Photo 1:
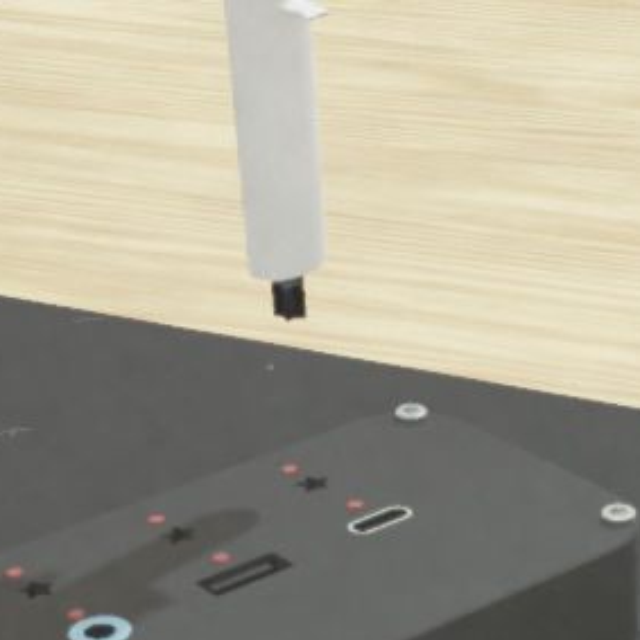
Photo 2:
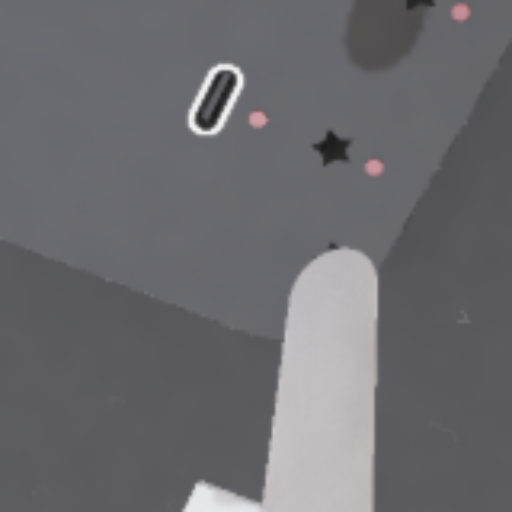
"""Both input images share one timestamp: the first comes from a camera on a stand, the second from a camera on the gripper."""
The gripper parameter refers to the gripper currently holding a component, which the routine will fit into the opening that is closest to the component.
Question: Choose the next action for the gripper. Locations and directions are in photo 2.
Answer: Tilt the component's back end 4 deg further from the camera, pivoting on its tip. Move the component 0.06 cm to the left and 0.15 cm further from the camera. Then push it straight in.
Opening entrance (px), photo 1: (313, 483)
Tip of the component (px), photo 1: (291, 314)
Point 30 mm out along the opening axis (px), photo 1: (299, 281)
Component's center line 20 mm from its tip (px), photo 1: (280, 174)
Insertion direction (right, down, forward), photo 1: [0.03, 0.84, 0.55]
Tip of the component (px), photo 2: (336, 259)
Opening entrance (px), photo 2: (333, 148)
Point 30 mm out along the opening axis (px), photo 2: (329, 295)
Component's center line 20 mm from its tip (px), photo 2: (327, 370)
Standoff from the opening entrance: 2.58 cm
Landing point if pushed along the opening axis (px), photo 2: (338, 137)
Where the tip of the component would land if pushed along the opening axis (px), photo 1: (304, 487)
